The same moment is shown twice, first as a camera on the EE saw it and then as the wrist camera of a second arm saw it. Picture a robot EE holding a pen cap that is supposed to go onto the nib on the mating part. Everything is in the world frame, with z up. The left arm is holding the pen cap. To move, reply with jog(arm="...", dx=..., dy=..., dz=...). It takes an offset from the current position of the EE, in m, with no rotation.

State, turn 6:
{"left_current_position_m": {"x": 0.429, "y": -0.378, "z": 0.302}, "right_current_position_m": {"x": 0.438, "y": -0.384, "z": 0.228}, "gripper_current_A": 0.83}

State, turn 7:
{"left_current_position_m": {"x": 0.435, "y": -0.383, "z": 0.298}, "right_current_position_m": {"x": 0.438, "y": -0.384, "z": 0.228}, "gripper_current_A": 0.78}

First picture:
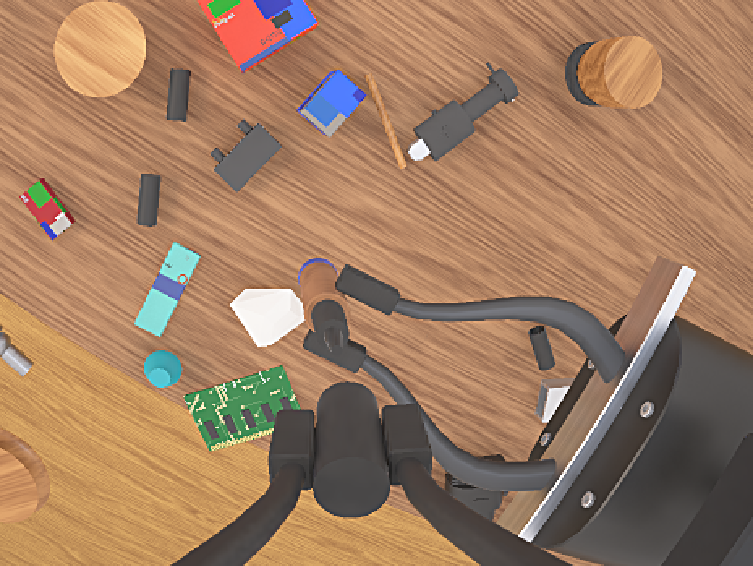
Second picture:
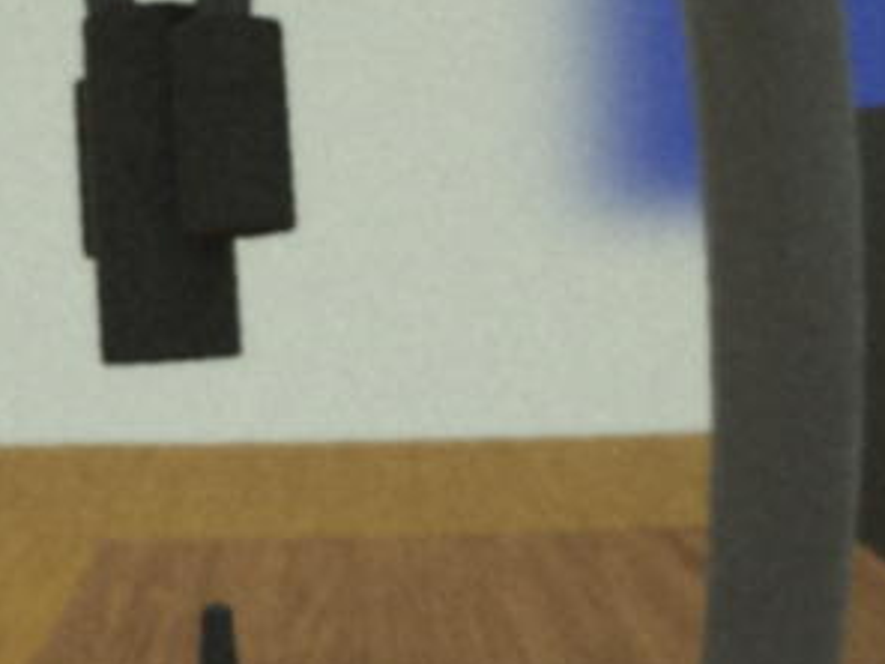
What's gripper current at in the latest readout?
0.78 A

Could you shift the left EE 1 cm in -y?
jog(arm="left", dx=0.000, dy=-0.010, dz=0.000)
